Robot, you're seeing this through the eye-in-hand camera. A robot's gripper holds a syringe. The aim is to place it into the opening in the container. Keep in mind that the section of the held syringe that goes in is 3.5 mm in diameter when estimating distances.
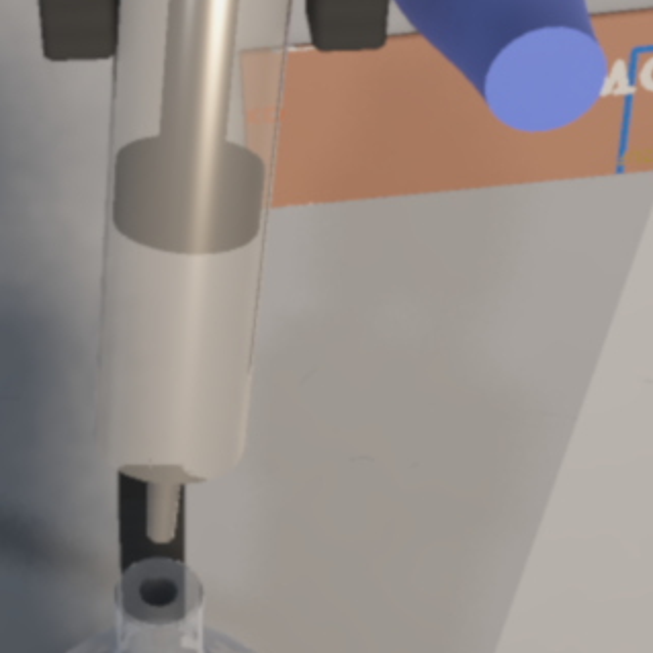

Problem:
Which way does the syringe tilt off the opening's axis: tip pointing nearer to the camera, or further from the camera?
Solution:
Nearer

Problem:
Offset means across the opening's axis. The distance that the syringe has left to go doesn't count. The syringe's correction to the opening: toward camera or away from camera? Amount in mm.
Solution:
Toward camera, 3.6 mm.

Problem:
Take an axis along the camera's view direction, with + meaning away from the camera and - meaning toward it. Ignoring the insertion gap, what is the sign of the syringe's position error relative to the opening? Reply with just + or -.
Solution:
+
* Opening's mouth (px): [158, 590]
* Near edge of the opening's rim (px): [159, 606]
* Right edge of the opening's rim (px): [178, 590]
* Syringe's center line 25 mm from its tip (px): [177, 329]
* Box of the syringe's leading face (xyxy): [147, 525, 173, 542]
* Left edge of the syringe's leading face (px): [147, 533]
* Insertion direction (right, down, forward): [0.02, 0.82, 0.57]
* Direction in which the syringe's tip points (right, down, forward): [-0.06, 0.91, 0.41]
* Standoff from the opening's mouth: 4.7 mm
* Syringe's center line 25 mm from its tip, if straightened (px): [157, 357]
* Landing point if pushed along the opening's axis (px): [160, 563]
